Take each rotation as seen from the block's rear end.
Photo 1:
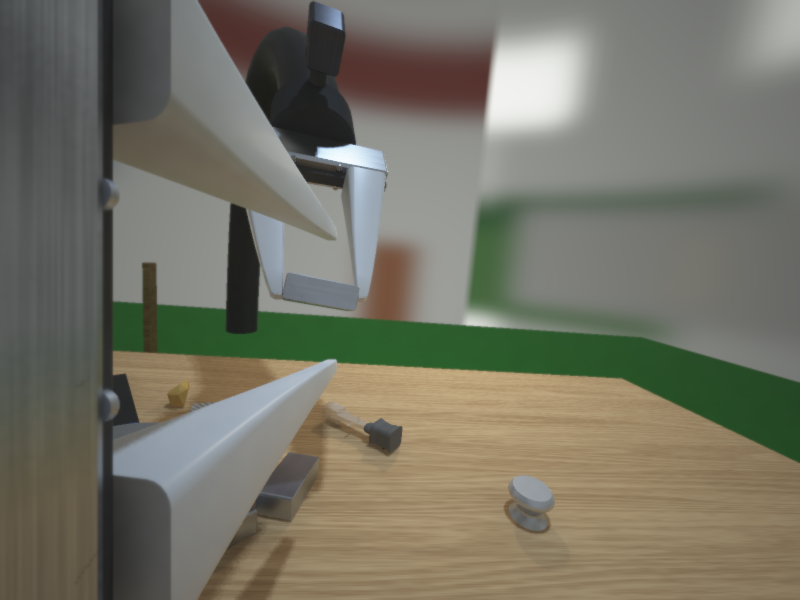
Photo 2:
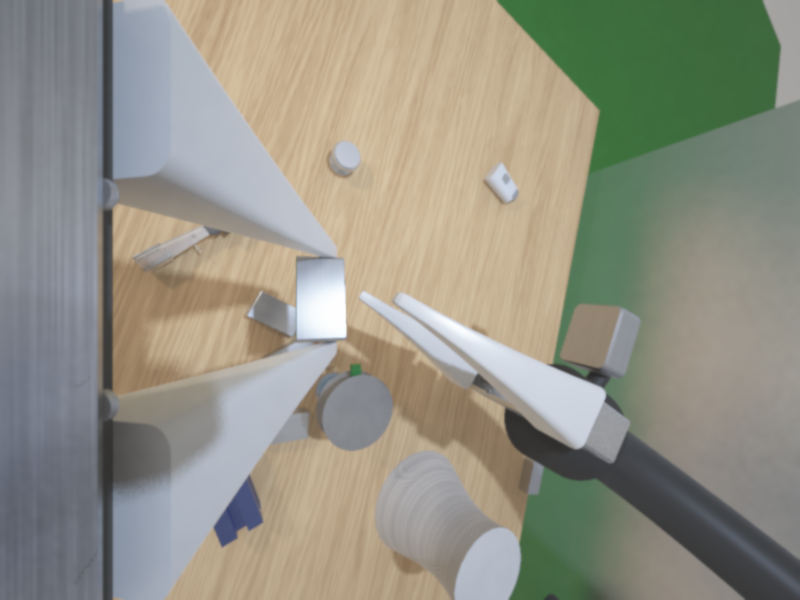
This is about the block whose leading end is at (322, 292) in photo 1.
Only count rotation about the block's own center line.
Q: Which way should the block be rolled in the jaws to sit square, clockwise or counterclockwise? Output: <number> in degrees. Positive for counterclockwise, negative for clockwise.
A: -8.4
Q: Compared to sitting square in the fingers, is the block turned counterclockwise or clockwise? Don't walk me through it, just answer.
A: Counterclockwise
